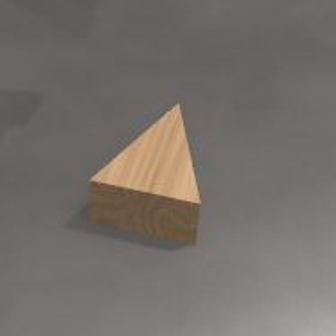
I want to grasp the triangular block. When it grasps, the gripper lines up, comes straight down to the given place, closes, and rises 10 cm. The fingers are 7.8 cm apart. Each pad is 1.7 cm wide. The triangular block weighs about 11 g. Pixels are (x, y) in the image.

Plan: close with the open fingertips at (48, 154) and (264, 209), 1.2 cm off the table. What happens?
It's held firmly, and lifts cleanly.
